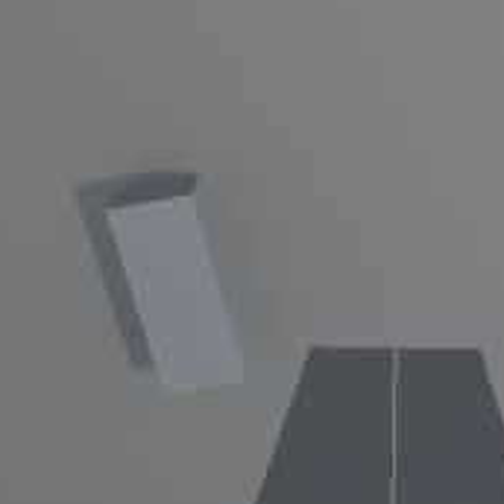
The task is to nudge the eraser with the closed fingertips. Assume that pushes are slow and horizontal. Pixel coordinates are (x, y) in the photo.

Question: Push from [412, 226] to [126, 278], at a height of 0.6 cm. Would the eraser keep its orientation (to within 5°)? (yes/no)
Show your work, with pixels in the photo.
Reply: In the photo, it goes mostly left.
The center of mass is at [181, 285].
The push's line passes above the center of mass.
Pushing left, above the center of mass, turns it counterclockwise.
Answer: no
